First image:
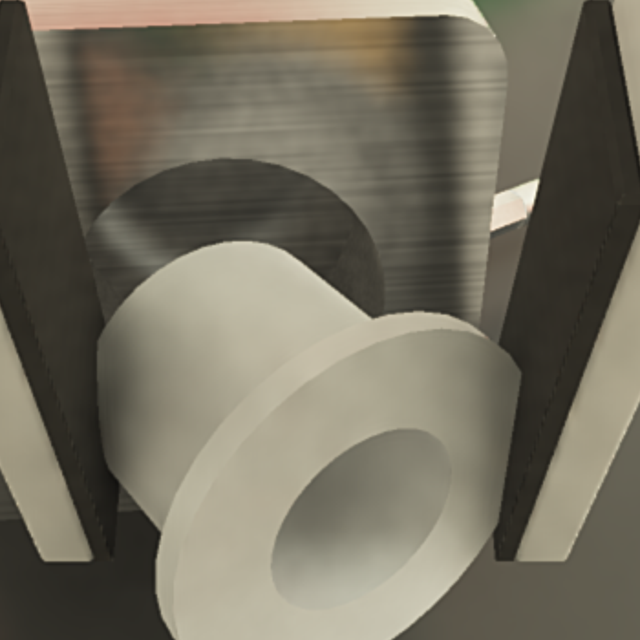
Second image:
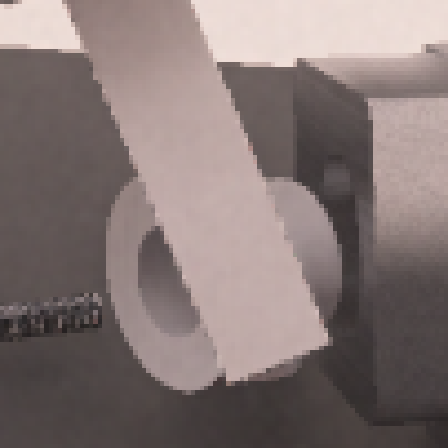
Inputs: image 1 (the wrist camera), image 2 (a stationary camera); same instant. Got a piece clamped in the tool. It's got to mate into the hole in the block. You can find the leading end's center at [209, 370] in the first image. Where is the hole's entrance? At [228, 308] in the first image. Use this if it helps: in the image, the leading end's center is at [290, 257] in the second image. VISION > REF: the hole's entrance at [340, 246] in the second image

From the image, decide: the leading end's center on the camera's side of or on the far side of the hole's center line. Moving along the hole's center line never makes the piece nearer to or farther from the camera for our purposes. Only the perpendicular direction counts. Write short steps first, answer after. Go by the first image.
The first image: leading end at [209, 370], hole at [228, 308]
The second image: leading end at [290, 257], hole at [340, 246]
Let g be the gap along the axis, d the offset away from the first image's camera, and s the offset to the right in the first image
s ≈ -1.8 mm
In the first image it looks 4.2 mm out along the axis: 0.53 g + 0.85 d + 0.02 s = 4.2
In the second image it looks 6.2 mm out along the axis: 0.98 g + 0.03 d - 0.2 s = 6.2
Solving: g = 5.9 mm, d = 1.3 mm
=> far side
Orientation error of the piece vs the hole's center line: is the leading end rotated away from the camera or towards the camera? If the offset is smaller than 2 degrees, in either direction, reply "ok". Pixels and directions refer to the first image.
towards
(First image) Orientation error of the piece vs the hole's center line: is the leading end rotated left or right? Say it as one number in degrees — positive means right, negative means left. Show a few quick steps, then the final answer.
Leading end at [209, 370]
10 mm back along its center line: [287, 447]
If it were straight, that would be at [217, 459]
The difference has a component of 71.2 px right
At about 15.41 px/mm, that's 71.2 / 15.41 = 4.6 mm
Its tail end leans asin(4.6 / 10) = 27° that way, so its leading end points left
=> -27
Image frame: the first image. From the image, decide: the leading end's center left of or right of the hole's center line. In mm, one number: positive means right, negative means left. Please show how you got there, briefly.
Leading end at [209, 370], hole at [228, 308]
Gap along the axis ≈ 5.9 mm
Pushed straight in, it lands at [205, 325]
Its miss has a component of 24.4 px left
Scale that way ≈ 13.5 px/mm
Offset = 24.4 / 13.5 = 1.8 mm
=> -1.8
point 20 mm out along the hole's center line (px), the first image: [249, 482]
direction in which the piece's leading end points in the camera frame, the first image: [-0.56, -0.57, 0.61]
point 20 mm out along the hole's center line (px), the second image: [179, 254]
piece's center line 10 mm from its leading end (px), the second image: [226, 270]
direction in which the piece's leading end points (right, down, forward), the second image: [0.72, -0.23, 0.66]
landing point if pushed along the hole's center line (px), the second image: [337, 254]
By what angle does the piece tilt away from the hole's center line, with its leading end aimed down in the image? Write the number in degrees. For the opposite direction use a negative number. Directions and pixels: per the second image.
-7
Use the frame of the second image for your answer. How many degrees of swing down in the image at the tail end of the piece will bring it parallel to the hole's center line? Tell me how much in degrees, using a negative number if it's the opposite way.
-7
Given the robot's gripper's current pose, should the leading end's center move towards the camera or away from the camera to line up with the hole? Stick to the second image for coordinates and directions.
towards
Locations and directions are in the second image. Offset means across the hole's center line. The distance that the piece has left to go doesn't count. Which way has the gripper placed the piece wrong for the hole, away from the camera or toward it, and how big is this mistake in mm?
Away from the camera, 2.0 mm.
